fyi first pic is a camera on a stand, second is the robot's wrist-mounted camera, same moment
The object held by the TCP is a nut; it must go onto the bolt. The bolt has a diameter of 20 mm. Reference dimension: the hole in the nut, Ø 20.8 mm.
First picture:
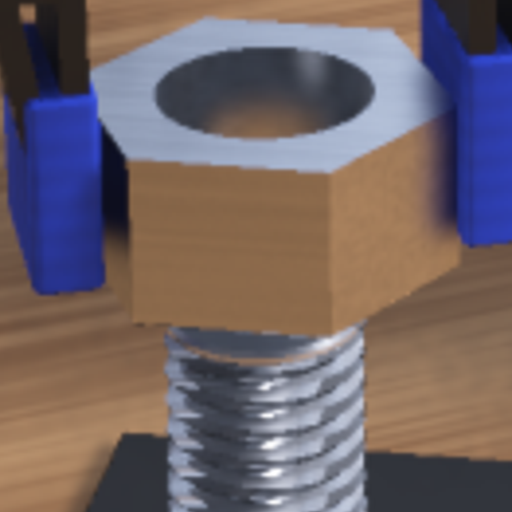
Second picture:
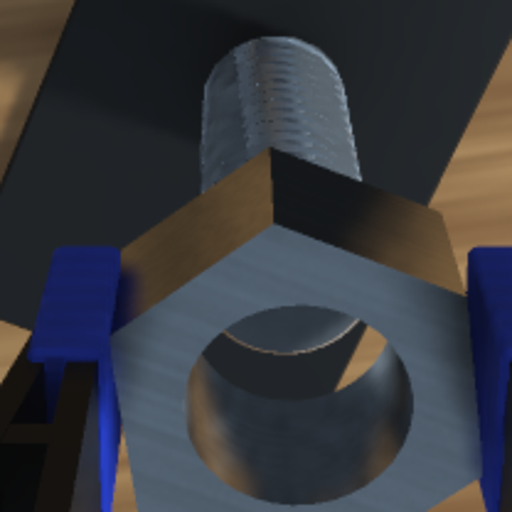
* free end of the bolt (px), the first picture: (264,306)
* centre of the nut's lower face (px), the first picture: (268,254)
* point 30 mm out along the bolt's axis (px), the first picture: (257,19)
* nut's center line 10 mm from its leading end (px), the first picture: (266,159)
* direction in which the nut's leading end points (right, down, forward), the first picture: [-0.03, 0.91, 0.41]
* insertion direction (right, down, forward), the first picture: [-0.03, 0.91, 0.41]
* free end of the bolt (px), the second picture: (285,276)
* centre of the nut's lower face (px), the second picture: (291,311)
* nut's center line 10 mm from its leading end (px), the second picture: (295,365)
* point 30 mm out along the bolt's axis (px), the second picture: (297,447)
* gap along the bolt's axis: 5.9 mm
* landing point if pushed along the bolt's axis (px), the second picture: (289,282)
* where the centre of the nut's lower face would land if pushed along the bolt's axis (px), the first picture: (269,309)

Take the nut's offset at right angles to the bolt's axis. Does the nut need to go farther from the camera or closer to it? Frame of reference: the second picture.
Closer to the camera, by 0.7 mm.

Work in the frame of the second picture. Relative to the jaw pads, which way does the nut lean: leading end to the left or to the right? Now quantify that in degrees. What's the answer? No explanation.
0 degrees

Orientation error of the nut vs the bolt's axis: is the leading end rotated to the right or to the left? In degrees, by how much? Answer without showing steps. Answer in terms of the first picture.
0 degrees
